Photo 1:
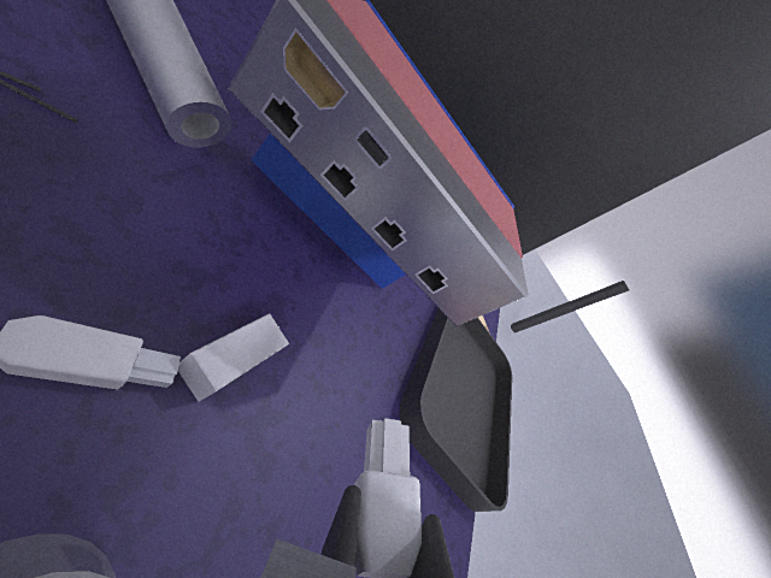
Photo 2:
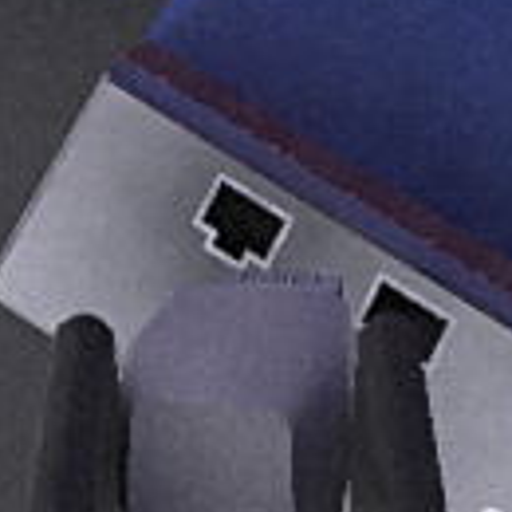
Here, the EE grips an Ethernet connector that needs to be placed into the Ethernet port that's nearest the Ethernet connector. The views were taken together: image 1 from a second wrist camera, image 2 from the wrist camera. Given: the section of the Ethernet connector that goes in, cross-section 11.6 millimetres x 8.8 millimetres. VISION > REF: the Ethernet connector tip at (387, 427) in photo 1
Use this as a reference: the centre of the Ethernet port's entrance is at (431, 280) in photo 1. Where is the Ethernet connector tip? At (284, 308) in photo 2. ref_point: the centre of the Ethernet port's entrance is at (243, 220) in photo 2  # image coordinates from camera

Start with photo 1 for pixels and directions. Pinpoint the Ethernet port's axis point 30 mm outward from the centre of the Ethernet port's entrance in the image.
(422, 325)

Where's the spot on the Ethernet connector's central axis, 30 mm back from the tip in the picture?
(384, 550)

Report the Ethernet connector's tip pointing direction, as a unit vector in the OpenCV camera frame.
[0.03, -0.66, 0.75]

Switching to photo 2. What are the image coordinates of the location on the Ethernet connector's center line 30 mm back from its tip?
(223, 446)

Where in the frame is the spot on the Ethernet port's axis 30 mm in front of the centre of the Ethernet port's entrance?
(244, 269)

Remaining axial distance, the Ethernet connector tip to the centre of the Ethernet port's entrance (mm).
71 mm

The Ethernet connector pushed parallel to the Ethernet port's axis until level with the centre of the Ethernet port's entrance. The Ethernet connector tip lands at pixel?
(265, 178)

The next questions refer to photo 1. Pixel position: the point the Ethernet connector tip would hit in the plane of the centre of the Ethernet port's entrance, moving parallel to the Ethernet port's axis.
(419, 287)

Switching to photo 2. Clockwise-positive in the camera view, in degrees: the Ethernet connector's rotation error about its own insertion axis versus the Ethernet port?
-30°

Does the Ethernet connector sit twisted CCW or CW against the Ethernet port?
It sits twisted 30° CCW.

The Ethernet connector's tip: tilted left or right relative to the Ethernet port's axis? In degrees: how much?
right, 11°

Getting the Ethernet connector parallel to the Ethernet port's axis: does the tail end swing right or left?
right

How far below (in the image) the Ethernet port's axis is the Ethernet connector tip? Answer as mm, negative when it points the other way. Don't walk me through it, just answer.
-6

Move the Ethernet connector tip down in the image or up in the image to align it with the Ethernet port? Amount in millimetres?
down, 6 mm

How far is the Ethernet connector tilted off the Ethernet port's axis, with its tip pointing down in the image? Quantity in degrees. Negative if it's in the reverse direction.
-1
